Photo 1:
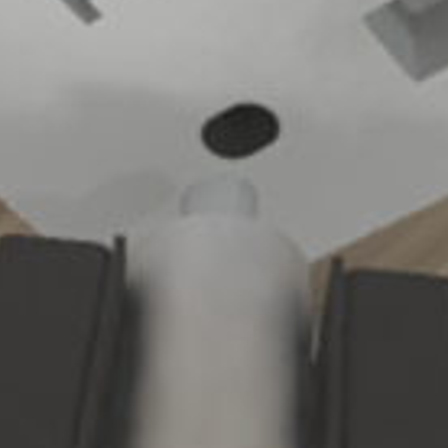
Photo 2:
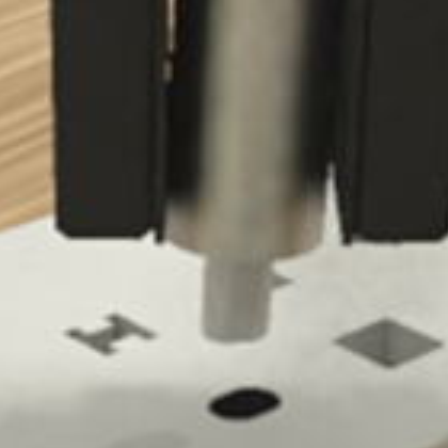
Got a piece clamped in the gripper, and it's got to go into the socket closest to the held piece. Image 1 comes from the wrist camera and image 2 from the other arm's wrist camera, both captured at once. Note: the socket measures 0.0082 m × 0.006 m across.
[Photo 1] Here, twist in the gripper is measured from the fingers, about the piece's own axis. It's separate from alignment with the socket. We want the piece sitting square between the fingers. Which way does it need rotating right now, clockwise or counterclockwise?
It needs rotating clockwise, by 17°.

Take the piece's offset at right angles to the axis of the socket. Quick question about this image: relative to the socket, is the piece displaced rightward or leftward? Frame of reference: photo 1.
It's displaced leftward.

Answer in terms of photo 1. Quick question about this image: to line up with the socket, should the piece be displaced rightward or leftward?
It should be displaced rightward.

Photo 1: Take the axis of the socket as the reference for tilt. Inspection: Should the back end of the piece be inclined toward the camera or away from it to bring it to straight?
The back end should be inclined 2° away from the camera.

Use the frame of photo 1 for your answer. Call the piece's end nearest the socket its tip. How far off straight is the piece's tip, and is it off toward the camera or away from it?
2°, away from the camera

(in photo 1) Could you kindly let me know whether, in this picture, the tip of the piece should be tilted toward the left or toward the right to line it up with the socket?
The tip should be tilted toward the right.

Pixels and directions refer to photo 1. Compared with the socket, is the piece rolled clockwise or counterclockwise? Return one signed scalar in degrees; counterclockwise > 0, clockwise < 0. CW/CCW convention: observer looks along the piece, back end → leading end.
-25
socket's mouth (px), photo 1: x=240, y=131
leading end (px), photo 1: x=219, y=196
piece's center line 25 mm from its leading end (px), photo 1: x=212, y=398
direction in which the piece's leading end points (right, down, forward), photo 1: [0.01, -0.63, 0.78]
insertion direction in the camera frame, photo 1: [0.06, -0.65, 0.76]
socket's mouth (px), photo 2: x=244, y=403
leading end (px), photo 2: x=233, y=333
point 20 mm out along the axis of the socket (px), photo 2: x=248, y=233
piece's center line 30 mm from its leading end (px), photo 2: x=255, y=57
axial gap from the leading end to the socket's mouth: 8.9 mm
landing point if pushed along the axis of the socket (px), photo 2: x=232, y=407
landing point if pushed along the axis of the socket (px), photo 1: x=227, y=136
